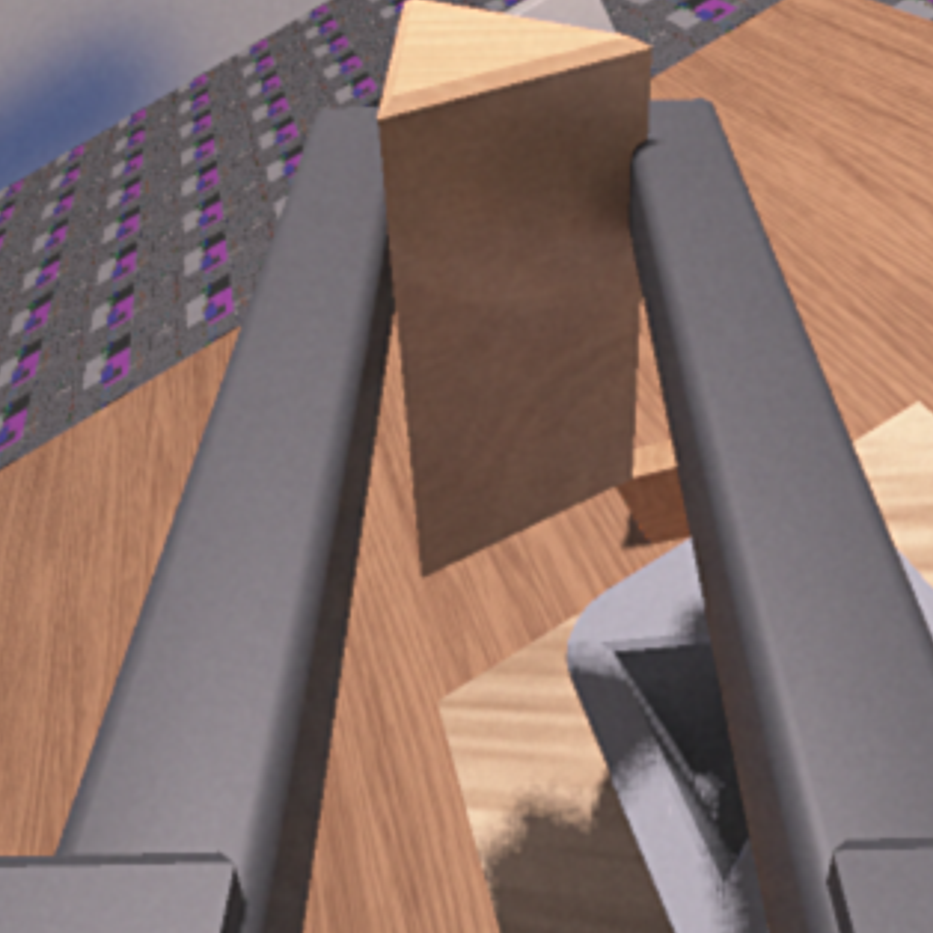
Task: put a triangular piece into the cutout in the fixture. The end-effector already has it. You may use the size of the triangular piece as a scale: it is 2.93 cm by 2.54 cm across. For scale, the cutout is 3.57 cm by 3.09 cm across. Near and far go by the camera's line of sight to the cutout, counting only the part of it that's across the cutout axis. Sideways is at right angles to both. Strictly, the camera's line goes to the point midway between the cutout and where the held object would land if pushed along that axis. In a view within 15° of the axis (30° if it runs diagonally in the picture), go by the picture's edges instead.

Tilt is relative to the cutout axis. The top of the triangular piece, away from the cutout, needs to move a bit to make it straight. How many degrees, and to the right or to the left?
23° to the left
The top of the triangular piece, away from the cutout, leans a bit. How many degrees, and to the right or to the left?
23° to the right
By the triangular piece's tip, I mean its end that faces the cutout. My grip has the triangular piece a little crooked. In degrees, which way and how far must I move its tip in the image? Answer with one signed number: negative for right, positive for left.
-23°
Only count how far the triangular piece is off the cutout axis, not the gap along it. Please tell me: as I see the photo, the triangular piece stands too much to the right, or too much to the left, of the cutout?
Too much to the left
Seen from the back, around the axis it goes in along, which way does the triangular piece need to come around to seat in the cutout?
Counterclockwise
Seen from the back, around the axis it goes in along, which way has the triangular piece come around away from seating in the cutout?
Clockwise
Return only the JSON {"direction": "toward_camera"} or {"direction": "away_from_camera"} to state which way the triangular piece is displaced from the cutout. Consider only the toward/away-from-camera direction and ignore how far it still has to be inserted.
{"direction": "away_from_camera"}
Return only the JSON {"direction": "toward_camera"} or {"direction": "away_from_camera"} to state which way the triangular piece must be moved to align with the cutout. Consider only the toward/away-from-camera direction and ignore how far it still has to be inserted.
{"direction": "toward_camera"}
